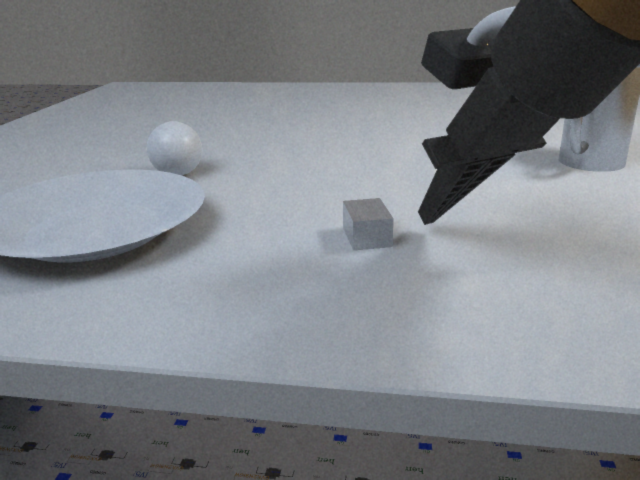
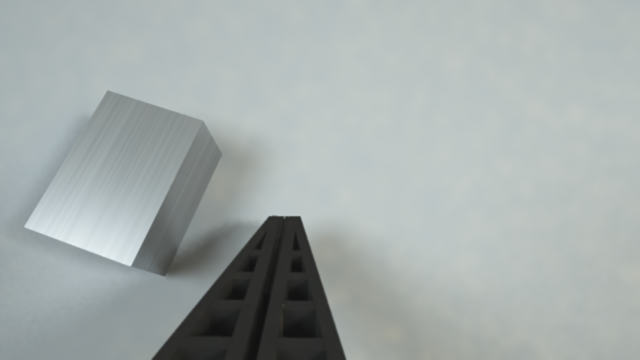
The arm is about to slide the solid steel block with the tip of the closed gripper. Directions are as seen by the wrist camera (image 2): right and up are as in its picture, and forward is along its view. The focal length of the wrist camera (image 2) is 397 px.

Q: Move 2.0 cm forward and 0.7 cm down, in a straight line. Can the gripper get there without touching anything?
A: No
